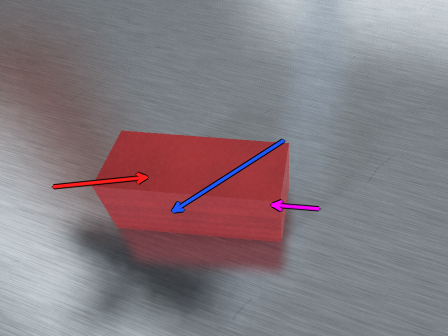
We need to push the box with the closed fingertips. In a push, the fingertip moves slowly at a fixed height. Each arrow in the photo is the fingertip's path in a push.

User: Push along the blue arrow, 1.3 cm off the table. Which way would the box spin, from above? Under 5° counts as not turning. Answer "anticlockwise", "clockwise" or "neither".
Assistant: clockwise
